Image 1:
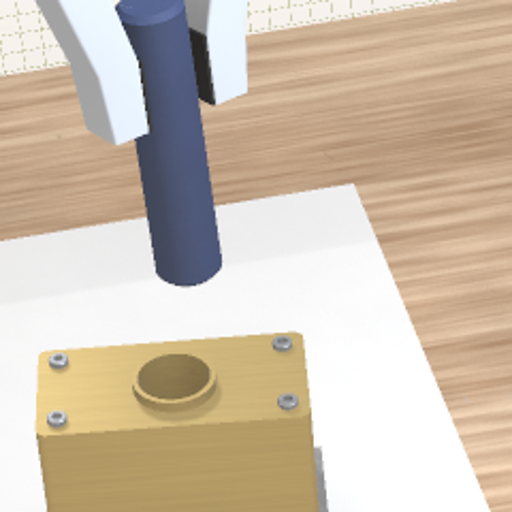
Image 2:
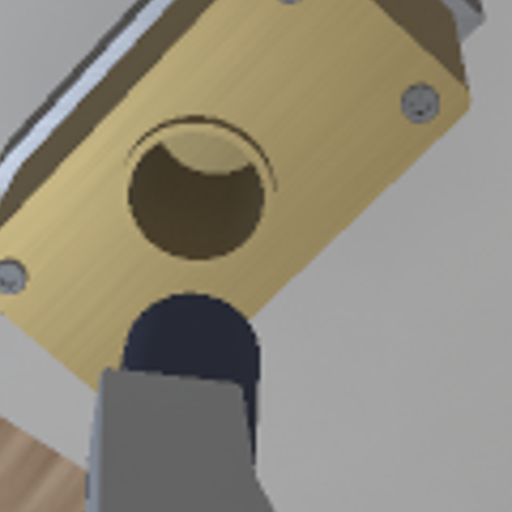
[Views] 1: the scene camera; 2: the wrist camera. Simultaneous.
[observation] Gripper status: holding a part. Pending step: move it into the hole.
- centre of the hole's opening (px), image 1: (173, 376)
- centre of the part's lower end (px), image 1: (189, 270)
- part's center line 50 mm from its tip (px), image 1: (164, 103)
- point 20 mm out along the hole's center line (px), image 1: (166, 313)
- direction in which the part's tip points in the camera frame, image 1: [0.16, 0.86, 0.48]
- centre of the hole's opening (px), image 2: (196, 197)
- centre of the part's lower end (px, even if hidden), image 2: (192, 351)
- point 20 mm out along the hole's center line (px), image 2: (182, 253)
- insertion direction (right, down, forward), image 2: [0.11, -0.38, 0.92]
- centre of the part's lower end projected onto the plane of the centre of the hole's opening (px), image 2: (209, 268)
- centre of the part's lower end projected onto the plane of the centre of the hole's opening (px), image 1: (198, 354)

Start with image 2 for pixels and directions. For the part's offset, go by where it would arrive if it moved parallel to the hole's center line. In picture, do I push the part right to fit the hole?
No

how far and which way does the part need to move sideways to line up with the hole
3.8 mm left

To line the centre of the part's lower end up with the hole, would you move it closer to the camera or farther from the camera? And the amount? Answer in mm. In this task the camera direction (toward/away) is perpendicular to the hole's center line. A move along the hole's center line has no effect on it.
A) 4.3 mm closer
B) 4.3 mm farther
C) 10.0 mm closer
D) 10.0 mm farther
C

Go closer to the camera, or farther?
Closer.

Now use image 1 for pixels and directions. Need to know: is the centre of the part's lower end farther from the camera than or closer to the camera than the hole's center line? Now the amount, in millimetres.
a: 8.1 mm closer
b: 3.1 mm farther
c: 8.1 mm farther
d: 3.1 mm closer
c

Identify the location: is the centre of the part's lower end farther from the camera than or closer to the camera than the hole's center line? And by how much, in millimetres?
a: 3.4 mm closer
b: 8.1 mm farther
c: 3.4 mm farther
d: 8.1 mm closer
b
